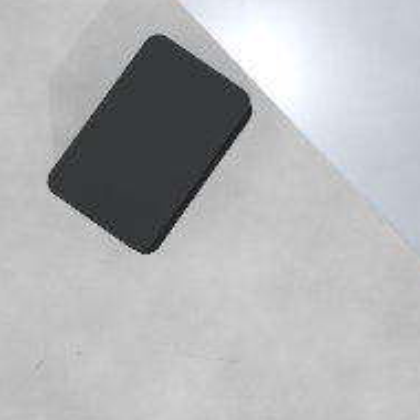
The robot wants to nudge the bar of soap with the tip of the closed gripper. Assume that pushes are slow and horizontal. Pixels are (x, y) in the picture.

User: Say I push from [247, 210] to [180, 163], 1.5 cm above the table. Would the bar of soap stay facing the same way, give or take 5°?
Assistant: Yes.
